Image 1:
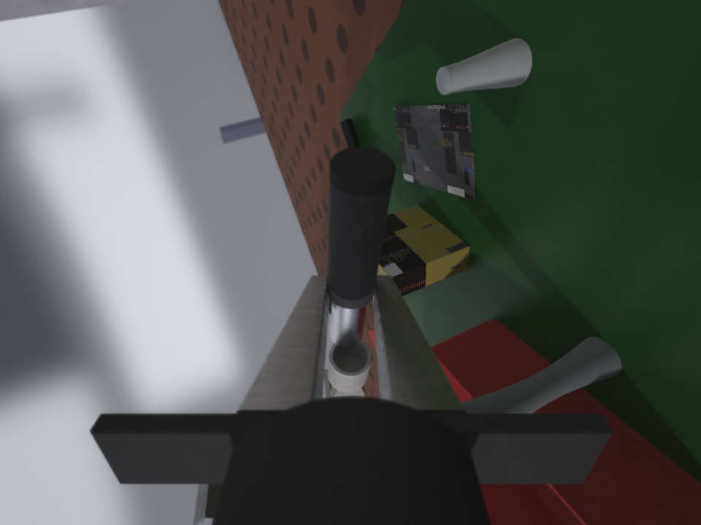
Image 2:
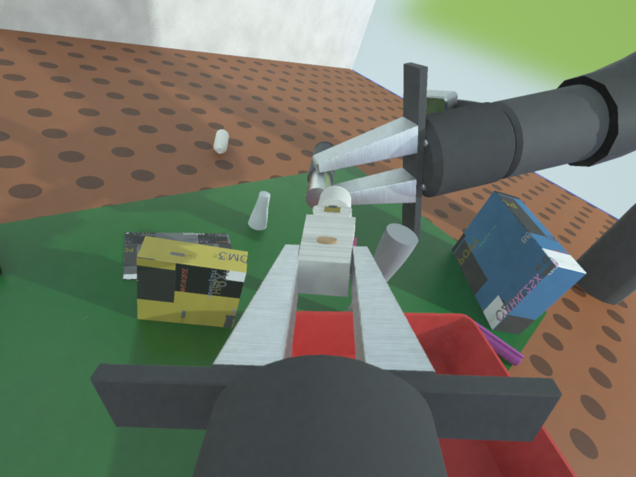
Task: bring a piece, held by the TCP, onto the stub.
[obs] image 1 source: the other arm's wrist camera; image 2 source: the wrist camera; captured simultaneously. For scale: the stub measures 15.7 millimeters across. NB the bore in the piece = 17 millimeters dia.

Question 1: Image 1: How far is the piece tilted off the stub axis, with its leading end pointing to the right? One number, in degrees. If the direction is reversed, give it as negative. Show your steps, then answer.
Leading end at x=350, y=355
30 mm back along its center line: x=346, y=381
If it were straight, that would be at x=347, y=383
The difference has a component of 1.2 px to the left
At about 1.87 px/mm, that's 1.2 / 1.87 = 0.6 mm
Its back end leans asin(0.6 / 30) = 1° that way, so its leading end points to the right
=> 1
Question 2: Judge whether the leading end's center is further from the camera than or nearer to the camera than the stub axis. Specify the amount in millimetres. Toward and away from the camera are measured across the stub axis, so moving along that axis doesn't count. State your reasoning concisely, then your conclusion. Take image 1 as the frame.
Image 1: leading end at x=350, y=355, stub at x=346, y=334
Image 2: leading end at x=335, y=200, stub at x=317, y=198
Let g be the gap along the axis, d the offset away from image 1's camera, and s the offset to the right in image 1
s ≈ 3.0 mm
In image 1 it looks 10.0 mm out along the axis: 0.53 g - 0.85 d + 0.01 s = 10.0
In image 2 it looks -0.8 mm out along the axis: 0.43 g + 0.32 d + 0.85 s = -0.8
Solving: g = 0.6 mm, d = -11.3 mm
=> nearer, 11.3 mm
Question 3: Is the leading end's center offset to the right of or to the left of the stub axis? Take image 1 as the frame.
right
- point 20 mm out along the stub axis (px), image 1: x=344, y=354
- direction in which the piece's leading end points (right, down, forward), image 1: [0.08, -0.63, -0.77]
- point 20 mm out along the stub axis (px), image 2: x=315, y=212
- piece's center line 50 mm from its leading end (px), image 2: x=329, y=239
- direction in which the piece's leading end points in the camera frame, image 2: [0.10, -0.52, 0.85]
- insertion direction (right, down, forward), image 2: [0.06, -0.53, 0.84]
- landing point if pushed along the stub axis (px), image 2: x=335, y=200
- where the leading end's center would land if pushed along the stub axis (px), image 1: x=350, y=355
